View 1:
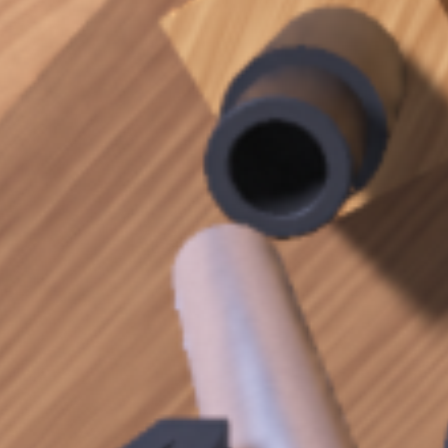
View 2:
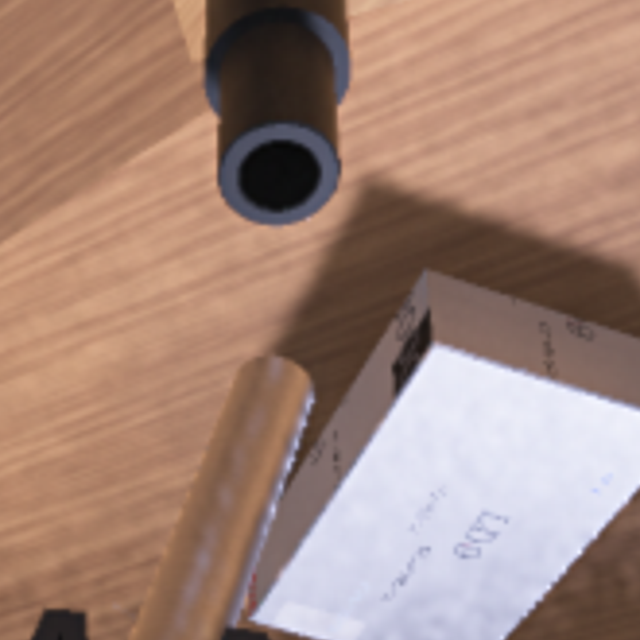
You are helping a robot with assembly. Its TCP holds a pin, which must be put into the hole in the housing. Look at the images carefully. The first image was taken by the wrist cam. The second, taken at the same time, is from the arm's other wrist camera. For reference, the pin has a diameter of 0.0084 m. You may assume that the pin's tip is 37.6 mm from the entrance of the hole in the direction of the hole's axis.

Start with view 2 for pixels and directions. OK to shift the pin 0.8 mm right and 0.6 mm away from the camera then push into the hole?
Not yet. Swing the pin's back end 12 deg right and 7 deg away from the camera, pivoting on its leading end. Then make that move, and slide it straight in.
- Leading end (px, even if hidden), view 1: [228, 273]
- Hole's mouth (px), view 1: [278, 169]
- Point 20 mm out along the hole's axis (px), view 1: [248, 216]
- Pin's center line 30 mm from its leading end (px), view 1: [275, 428]
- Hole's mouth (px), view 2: [278, 176]
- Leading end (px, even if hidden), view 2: [274, 386]
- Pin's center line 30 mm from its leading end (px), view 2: [205, 572]
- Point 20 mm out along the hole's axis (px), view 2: [280, 283]
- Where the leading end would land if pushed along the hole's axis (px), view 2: [271, 172]
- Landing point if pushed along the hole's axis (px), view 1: [288, 172]
